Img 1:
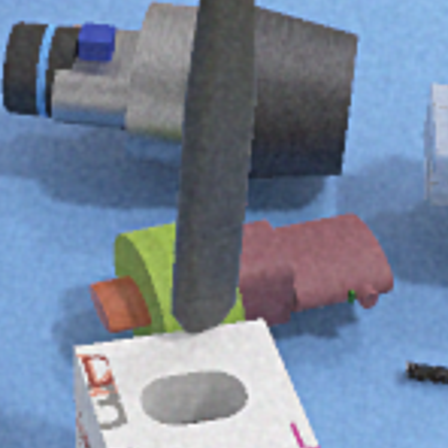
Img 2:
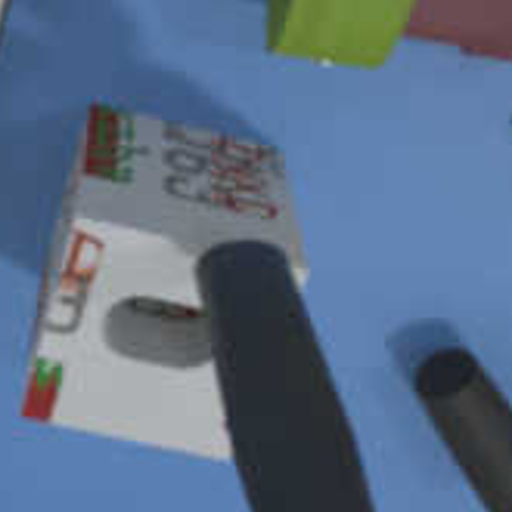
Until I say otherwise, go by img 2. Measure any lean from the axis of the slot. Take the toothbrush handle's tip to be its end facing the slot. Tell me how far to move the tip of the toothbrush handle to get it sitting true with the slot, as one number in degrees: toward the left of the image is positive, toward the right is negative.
-4°
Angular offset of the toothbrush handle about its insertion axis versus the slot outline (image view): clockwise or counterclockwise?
counterclockwise
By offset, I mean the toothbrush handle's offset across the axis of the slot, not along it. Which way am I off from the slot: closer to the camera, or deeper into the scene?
Closer to the camera.
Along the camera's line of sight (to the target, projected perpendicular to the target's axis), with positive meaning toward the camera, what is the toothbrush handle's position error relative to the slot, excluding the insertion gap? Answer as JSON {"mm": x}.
{"mm": 13.3}
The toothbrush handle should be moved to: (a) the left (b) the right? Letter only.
a
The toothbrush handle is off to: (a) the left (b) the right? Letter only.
b
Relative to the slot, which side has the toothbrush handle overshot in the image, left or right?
Right
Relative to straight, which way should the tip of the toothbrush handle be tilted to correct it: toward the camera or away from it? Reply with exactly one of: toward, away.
toward
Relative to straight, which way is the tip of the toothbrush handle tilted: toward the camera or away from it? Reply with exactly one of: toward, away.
away
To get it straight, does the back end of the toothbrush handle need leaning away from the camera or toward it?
Away from the camera
